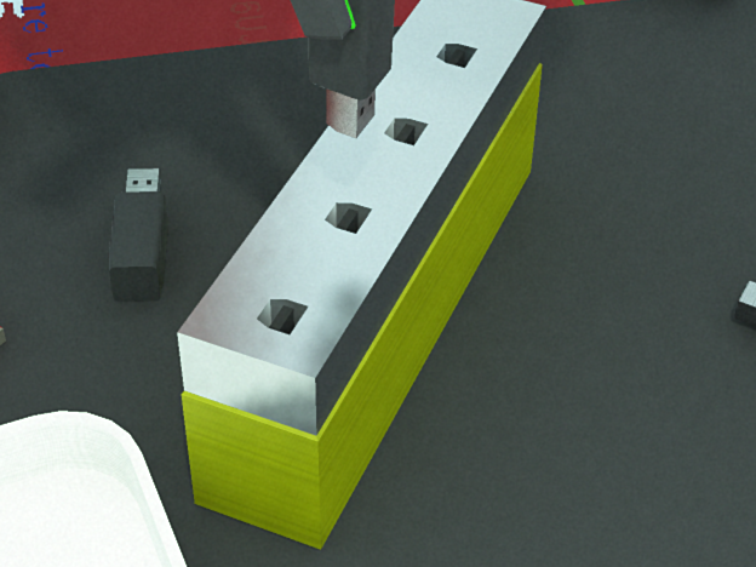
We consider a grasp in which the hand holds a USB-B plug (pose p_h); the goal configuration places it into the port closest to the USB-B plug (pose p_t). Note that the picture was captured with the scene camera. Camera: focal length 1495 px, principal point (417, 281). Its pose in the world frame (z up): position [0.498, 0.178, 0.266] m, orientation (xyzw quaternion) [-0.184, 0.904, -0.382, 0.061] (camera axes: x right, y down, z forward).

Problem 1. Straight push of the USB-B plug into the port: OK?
Not yet. Swing the USB-B plug's upper end 3° away from the camera, pivoting on its tip. Turn it 3° counterclockwise, as seen from its upper end. Then push it straight in.
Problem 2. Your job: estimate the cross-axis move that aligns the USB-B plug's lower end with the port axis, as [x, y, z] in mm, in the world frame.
[0.2, 0.6, 0.0]
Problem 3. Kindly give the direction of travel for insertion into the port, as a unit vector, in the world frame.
[0.00, 0.00, -1.00]
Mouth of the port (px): (347, 216)
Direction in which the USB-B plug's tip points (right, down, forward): [-0.05, 0.68, 0.73]
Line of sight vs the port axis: 48°
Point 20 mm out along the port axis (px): (347, 142)
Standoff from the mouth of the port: 25 mm
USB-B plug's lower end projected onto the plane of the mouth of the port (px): (349, 214)
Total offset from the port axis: 1 mm
